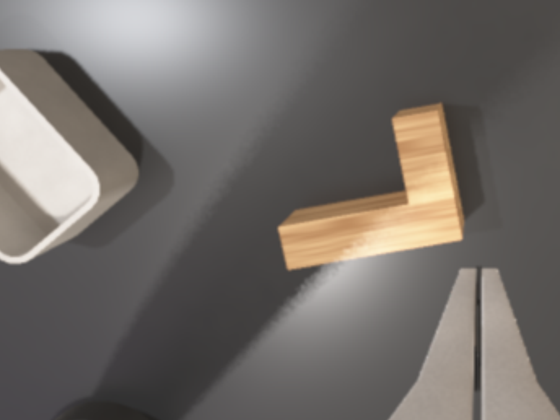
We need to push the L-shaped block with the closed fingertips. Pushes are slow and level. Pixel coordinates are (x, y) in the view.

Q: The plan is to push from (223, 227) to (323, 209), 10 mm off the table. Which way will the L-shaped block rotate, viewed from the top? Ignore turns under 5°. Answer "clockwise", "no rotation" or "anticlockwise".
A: no rotation
